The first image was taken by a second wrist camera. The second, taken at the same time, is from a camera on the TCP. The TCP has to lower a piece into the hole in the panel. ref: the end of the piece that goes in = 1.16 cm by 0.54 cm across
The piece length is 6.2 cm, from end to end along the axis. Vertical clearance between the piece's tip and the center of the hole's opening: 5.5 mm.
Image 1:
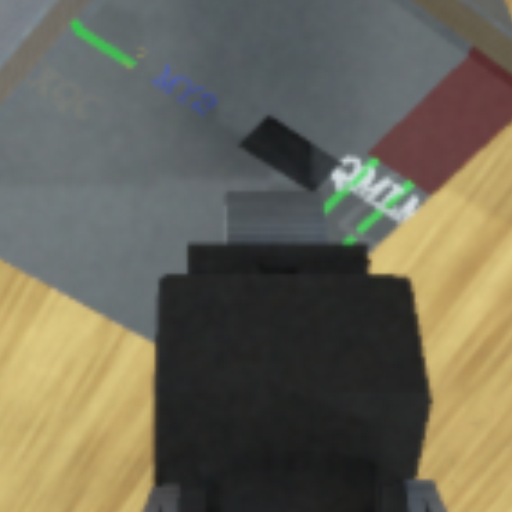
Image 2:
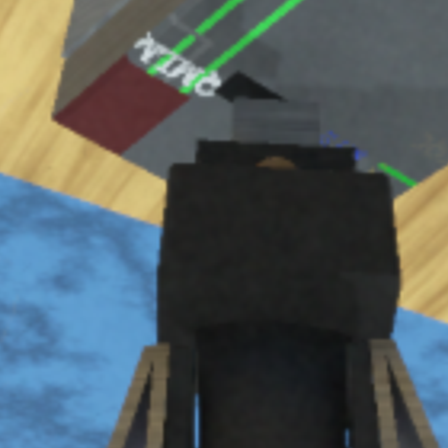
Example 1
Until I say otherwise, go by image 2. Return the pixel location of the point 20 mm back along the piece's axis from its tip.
(274, 229)

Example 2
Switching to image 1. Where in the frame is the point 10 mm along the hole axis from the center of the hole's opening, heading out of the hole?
(297, 206)

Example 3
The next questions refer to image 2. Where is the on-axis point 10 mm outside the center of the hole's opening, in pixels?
(254, 156)

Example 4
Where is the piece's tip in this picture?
(274, 113)

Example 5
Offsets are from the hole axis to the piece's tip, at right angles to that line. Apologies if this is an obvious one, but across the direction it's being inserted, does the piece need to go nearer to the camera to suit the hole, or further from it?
further

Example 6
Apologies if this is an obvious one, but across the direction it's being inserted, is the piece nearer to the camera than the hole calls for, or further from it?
nearer

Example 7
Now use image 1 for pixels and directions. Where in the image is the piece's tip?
(272, 206)

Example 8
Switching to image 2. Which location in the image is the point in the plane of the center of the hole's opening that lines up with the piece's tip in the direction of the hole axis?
(275, 83)

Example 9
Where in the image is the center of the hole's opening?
(257, 100)

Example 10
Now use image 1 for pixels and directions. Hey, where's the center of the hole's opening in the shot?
(291, 154)

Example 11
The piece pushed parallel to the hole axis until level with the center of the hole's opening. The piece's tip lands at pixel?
(270, 178)

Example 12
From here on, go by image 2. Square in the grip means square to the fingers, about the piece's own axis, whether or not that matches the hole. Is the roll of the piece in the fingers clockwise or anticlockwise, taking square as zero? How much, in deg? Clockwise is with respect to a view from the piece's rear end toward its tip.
4° clockwise

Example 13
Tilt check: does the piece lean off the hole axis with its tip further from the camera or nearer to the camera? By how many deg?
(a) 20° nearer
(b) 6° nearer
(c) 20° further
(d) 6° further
d

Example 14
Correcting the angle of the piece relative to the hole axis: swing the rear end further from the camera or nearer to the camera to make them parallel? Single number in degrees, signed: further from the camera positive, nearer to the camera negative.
6

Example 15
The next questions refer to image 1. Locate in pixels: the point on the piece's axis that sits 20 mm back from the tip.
(280, 341)

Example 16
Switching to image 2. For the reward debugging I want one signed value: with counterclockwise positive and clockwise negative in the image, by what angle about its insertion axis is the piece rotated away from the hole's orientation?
37°

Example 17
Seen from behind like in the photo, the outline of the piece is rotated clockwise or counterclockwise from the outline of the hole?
counterclockwise

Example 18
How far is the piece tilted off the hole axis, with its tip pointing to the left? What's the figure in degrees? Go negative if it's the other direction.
1

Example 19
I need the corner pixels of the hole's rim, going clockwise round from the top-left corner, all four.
(211, 91), (237, 70), (302, 108), (275, 128)
